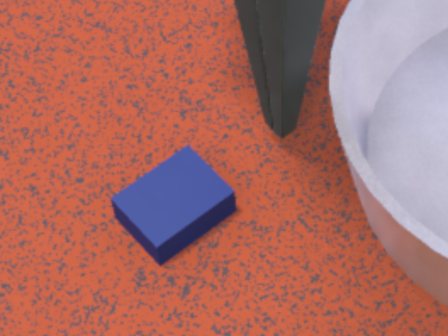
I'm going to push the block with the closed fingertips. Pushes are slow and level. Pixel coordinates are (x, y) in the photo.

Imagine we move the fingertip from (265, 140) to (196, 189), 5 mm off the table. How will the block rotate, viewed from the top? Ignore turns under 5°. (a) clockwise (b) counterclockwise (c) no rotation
c
